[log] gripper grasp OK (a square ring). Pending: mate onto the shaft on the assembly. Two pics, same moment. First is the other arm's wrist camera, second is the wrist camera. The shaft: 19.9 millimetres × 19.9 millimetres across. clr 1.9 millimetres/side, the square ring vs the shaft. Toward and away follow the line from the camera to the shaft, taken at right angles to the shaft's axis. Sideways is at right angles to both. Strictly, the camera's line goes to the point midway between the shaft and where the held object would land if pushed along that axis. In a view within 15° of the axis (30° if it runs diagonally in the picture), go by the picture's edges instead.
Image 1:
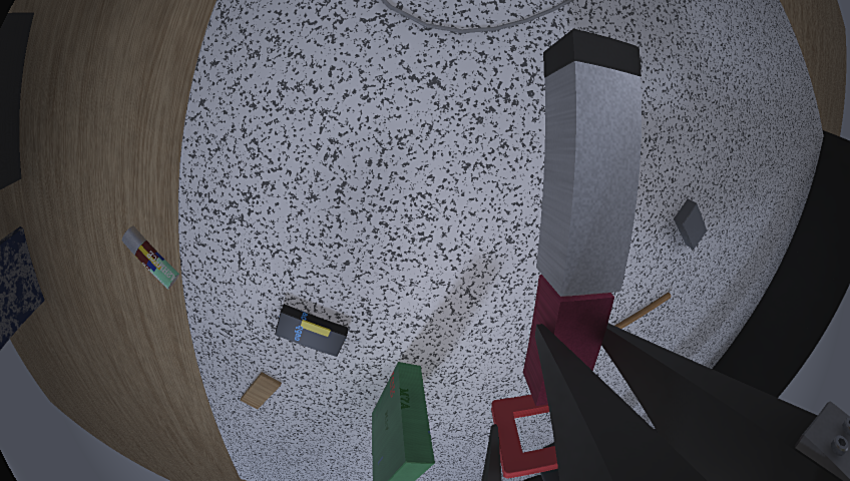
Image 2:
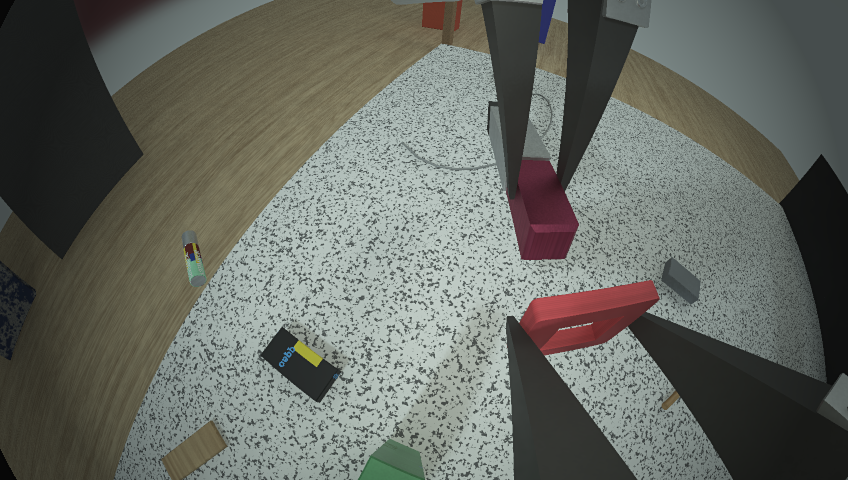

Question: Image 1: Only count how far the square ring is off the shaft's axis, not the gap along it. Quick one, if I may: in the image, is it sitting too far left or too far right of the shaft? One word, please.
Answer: right
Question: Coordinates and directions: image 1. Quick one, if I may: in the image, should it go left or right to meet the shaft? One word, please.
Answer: left
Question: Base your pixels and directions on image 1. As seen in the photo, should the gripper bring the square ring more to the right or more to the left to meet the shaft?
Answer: It should bring it more to the left.
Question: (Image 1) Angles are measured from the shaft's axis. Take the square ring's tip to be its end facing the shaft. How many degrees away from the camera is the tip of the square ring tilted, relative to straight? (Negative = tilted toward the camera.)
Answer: -8°
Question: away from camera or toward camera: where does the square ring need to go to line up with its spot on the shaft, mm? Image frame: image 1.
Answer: toward camera, 4 mm
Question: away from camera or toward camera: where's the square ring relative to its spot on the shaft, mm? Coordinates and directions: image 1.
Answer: away from camera, 4 mm
